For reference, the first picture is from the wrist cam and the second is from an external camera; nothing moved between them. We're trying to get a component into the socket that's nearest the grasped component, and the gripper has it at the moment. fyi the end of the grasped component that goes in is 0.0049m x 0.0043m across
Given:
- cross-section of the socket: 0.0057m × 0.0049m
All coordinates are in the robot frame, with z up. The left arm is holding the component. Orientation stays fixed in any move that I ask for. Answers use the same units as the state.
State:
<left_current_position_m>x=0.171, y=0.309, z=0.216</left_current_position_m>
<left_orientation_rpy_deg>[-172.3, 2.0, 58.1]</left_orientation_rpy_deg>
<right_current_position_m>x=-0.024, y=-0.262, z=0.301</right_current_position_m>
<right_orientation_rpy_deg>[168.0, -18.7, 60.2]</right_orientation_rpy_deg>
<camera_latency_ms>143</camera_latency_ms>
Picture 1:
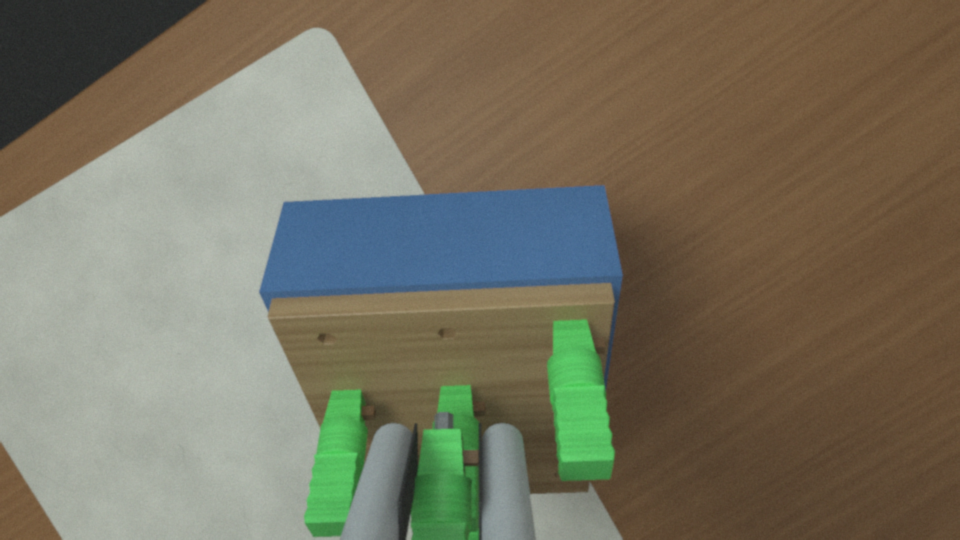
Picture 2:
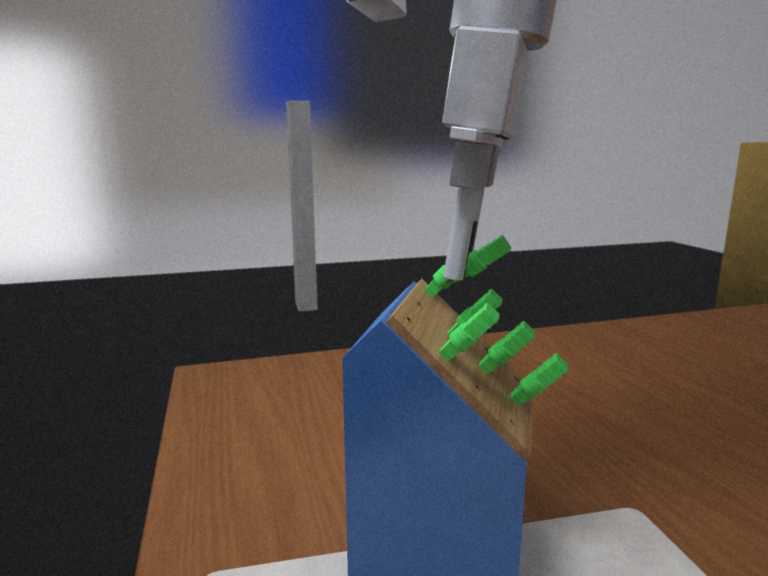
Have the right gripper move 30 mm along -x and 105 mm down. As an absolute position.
x=-0.054, y=-0.262, z=0.196
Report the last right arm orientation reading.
[168.0, -18.7, 60.2]
